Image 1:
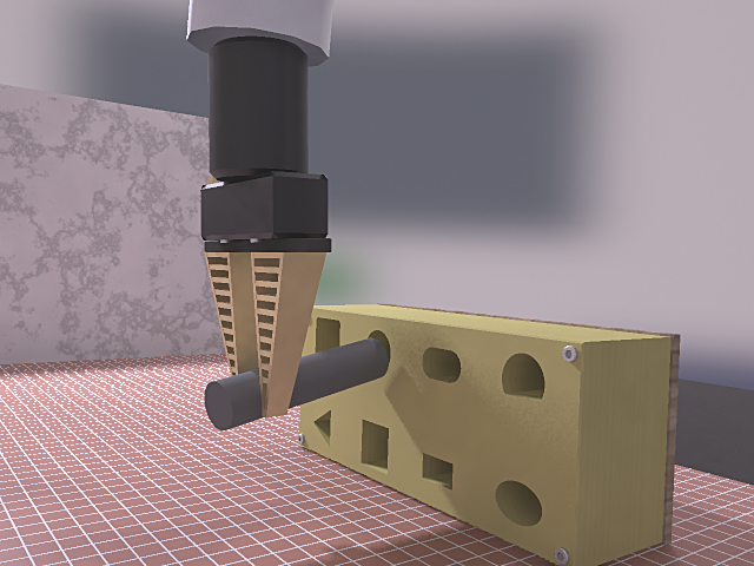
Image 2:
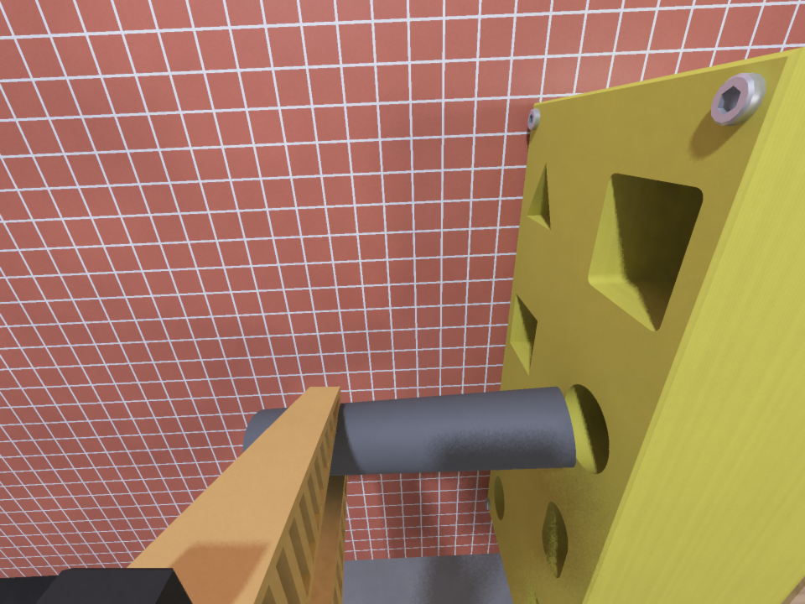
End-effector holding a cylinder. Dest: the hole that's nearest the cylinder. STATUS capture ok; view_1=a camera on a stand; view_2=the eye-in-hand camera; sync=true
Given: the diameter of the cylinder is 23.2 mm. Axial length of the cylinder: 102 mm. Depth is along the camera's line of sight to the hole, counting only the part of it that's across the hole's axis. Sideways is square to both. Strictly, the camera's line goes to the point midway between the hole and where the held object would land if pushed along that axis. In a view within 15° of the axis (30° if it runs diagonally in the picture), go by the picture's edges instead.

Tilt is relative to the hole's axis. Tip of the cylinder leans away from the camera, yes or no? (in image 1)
Yes
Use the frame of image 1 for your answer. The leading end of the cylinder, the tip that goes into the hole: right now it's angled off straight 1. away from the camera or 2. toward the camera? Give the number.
1
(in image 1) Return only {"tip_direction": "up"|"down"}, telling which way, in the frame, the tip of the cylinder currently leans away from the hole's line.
{"tip_direction": "up"}
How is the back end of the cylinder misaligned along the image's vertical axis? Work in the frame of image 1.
Tilted down
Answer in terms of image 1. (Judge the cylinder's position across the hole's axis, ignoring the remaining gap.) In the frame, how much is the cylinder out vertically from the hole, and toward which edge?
3.4 mm, toward the bottom edge
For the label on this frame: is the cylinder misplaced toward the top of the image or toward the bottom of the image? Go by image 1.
Bottom
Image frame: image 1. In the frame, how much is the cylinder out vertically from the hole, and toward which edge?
3.4 mm, toward the bottom edge
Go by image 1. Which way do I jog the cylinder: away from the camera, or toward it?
away
